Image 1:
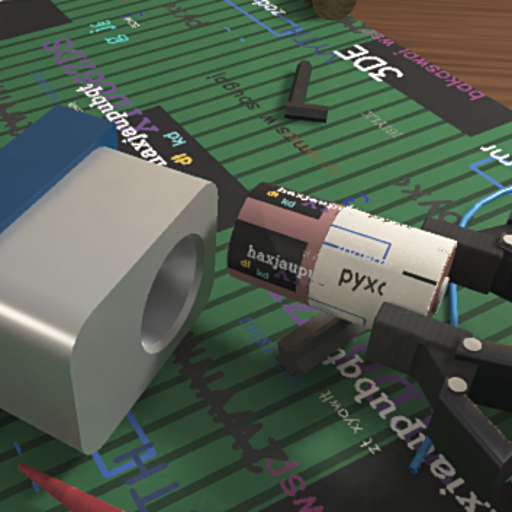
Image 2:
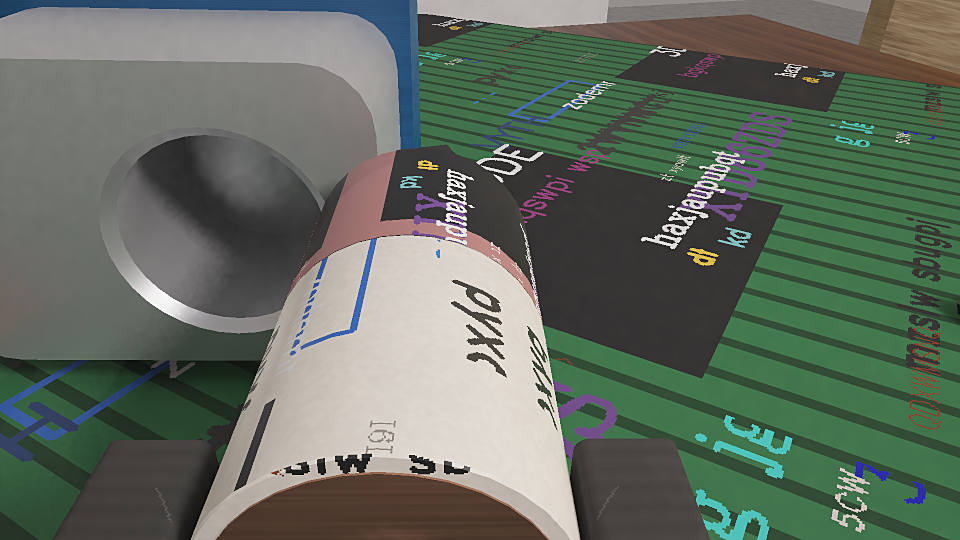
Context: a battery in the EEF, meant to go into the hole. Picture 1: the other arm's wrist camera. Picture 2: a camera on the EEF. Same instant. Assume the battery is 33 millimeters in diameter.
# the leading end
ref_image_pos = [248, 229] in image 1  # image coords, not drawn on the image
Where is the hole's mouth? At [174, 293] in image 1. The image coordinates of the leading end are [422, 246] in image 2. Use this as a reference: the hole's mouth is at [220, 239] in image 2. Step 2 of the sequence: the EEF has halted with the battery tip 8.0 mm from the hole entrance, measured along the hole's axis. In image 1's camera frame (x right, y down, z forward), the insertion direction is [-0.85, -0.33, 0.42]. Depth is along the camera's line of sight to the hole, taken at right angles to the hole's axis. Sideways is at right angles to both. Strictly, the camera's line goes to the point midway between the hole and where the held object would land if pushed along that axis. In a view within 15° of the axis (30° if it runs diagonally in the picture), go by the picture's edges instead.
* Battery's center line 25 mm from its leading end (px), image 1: [321, 254]
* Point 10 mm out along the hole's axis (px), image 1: [203, 305]
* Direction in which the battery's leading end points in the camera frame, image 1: [-0.85, -0.32, 0.42]
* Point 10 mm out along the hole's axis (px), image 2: [200, 269]
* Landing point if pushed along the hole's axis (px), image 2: [425, 223]
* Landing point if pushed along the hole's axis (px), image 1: [226, 221]
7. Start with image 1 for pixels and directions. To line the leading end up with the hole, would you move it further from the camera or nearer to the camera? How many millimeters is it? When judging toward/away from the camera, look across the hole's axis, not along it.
21.6 mm nearer
